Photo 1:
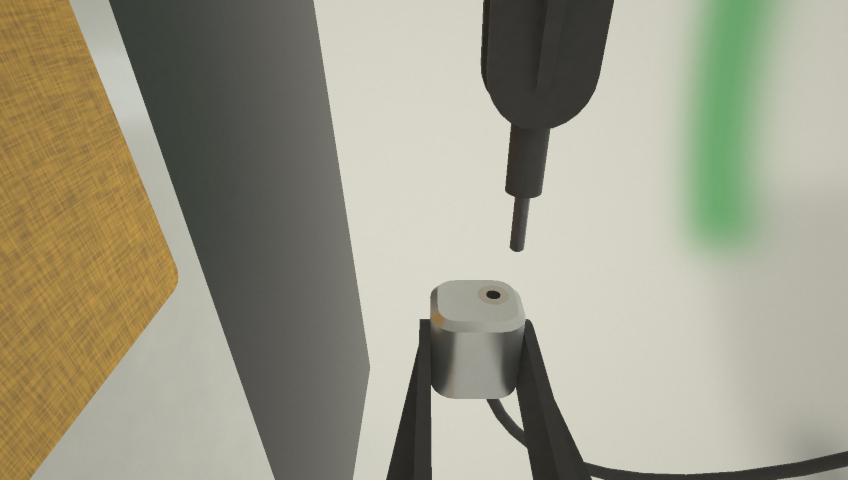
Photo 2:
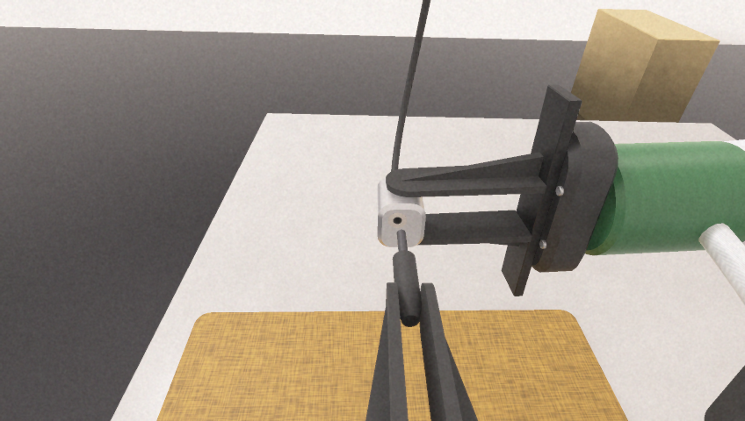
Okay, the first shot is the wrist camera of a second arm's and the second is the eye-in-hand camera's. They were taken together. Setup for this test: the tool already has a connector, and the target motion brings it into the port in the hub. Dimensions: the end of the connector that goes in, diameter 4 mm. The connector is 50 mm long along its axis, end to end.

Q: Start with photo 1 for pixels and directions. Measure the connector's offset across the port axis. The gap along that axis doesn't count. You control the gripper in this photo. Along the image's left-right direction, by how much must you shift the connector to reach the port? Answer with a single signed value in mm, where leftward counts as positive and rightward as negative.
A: +5.3 mm

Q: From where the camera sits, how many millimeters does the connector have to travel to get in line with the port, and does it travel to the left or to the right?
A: 5.3 mm, to the left

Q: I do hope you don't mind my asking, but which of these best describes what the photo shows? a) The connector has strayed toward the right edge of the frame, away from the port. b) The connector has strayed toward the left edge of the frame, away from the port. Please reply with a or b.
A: a
